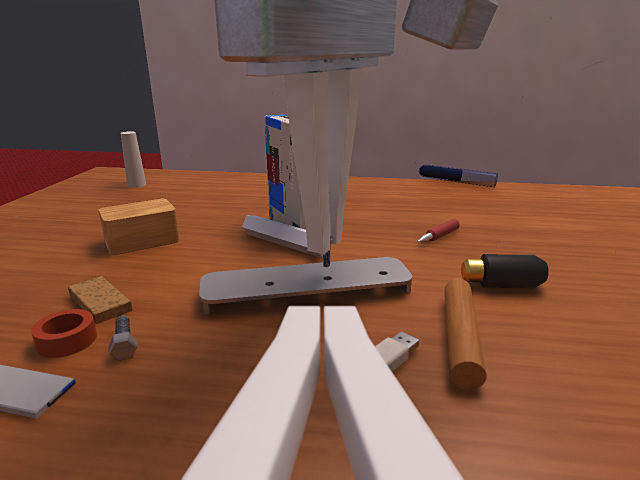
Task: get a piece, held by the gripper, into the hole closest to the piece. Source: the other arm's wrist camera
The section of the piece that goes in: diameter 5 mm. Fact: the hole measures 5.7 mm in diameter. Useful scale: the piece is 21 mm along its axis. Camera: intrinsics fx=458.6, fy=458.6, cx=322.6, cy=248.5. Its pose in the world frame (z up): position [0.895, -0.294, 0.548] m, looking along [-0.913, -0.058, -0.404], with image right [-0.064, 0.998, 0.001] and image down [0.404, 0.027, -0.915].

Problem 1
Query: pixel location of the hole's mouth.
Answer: x=327, y=278
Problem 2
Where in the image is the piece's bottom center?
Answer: x=326, y=265
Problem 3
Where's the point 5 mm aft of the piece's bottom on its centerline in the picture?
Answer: x=326, y=258
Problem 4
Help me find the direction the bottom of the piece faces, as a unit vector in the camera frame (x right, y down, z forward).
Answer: [0.00, 0.90, 0.45]
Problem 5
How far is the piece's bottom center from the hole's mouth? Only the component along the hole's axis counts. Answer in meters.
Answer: 0.0092 m
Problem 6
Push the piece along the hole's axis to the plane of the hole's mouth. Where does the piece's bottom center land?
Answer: x=326, y=278
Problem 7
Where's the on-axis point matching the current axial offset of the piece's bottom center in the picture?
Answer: x=327, y=265
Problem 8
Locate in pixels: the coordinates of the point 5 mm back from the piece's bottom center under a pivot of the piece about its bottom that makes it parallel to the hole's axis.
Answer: x=326, y=258
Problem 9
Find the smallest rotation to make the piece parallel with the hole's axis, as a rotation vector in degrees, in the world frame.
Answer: [0, -3, 0]
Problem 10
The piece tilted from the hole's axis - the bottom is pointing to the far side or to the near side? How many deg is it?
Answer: Can't tell exactly from this view: probably between 5° to the near side and 31° to the far side. I'd look again from closer, or from another side.
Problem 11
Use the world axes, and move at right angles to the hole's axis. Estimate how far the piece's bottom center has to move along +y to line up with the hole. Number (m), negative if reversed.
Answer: +0.0007
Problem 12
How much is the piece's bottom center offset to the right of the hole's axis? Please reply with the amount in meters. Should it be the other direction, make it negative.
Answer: -0.0007
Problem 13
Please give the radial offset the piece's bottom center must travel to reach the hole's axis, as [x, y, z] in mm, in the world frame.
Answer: [-0.4, 0.7, 0.0]
